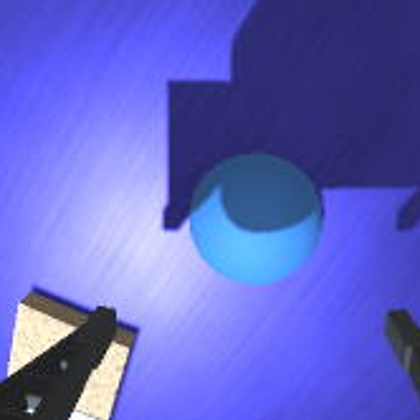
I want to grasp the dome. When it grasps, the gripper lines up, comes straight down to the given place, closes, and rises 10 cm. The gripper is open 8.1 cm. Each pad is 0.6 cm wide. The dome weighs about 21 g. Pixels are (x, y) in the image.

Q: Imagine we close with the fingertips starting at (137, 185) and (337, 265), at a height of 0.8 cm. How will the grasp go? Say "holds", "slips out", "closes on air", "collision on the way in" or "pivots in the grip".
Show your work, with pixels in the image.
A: Way in: clear.
The fingers overlap it by 1.8 cm from their tips.
Width at the pads: 4.7 cm
Once gripped, the pads press on it about 25° from head-on.
Weight: about 21 g
Center of mass: (255, 226), 0.4 cm horizontally from the middle of where it's gripped
The pads can hold that.
Answer: holds
